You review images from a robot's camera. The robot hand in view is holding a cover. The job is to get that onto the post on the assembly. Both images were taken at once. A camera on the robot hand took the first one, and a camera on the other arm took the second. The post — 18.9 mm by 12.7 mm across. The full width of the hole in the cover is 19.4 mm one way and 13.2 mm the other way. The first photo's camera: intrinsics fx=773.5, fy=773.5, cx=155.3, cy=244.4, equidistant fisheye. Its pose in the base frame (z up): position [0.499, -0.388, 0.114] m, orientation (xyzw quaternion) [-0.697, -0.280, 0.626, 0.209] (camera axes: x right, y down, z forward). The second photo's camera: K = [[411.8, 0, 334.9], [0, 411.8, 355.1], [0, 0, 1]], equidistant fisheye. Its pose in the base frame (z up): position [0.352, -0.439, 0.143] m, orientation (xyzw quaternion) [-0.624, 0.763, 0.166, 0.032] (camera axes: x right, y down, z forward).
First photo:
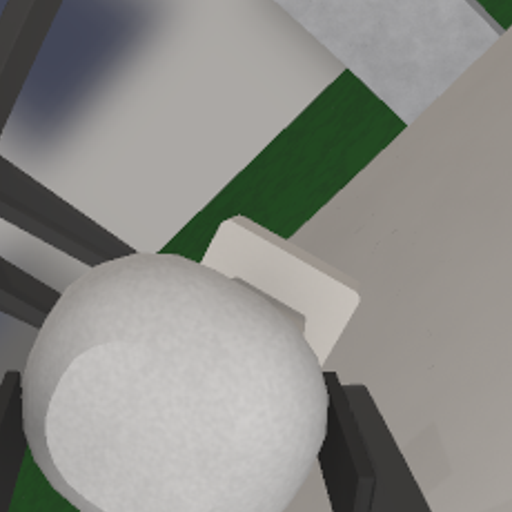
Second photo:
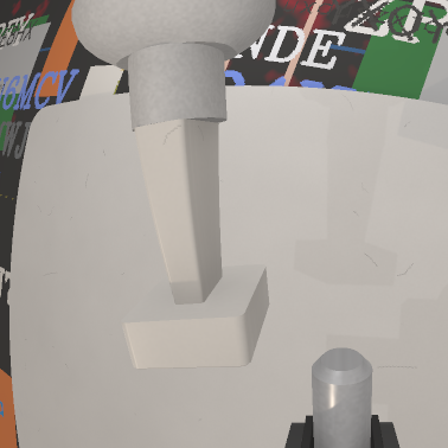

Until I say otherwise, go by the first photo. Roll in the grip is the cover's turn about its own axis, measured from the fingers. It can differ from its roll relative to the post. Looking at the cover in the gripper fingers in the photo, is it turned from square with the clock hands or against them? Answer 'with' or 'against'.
with
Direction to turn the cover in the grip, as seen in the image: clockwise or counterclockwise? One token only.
counterclockwise
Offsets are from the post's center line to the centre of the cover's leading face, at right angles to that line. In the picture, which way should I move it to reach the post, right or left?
left
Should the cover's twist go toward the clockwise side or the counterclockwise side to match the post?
clockwise
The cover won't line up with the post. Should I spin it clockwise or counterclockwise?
Spin it 2° clockwise.
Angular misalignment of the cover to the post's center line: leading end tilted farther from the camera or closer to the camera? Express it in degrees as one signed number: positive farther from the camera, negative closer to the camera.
4
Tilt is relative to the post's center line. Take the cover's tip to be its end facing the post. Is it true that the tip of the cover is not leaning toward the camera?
Yes
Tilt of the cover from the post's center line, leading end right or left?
Right
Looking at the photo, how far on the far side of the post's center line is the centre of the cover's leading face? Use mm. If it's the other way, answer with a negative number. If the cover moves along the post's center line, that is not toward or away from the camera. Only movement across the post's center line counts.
-26.7
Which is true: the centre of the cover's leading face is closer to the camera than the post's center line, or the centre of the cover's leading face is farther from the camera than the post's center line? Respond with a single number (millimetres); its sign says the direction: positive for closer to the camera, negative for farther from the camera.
26.7
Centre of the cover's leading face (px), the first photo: [273, 299]
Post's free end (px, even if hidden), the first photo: [206, 395]
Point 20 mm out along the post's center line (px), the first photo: [194, 437]
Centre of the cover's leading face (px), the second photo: [207, 332]
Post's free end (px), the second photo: [341, 358]
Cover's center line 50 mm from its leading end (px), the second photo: [178, 86]
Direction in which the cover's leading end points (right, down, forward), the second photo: [0.02, 0.87, 0.49]
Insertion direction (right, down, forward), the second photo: [0.01, 0.95, 0.32]
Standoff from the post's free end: 5.7 mm
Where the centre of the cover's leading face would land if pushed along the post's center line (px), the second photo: [210, 357]
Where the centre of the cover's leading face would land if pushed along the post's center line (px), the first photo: [274, 290]
